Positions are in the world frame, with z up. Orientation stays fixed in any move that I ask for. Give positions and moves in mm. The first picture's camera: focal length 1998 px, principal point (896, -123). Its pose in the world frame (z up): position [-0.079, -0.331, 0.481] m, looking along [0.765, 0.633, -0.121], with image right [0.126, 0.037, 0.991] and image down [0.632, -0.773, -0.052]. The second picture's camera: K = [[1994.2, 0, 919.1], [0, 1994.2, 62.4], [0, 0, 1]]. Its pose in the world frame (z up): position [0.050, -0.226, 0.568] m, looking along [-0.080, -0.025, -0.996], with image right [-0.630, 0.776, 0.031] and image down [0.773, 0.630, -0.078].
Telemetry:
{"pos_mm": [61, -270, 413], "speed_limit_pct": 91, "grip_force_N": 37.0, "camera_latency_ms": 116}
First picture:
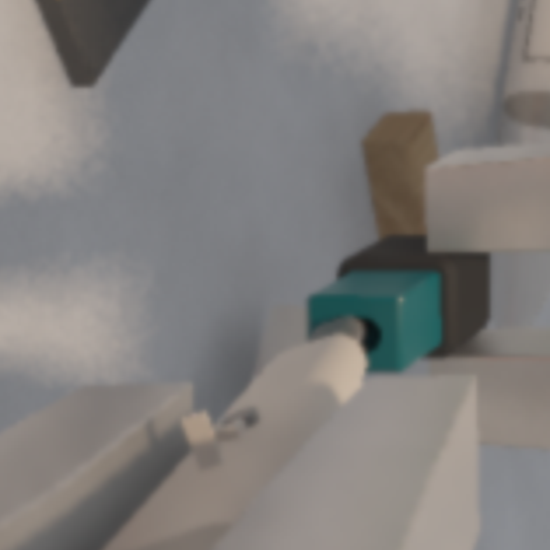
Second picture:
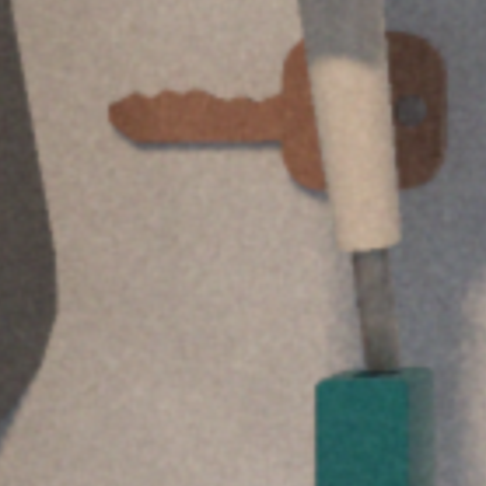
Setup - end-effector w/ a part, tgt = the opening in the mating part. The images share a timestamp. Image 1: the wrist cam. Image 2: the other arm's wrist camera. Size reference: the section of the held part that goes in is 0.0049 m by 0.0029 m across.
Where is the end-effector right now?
[61, -270, 413]
